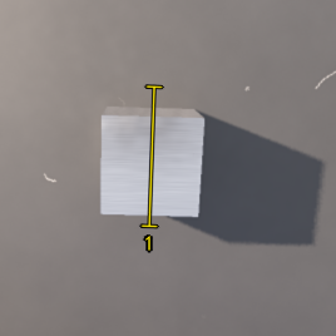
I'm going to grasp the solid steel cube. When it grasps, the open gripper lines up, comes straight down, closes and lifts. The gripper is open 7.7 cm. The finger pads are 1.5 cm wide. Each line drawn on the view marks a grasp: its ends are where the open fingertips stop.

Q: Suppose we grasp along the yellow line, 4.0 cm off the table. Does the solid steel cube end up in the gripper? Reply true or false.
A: true
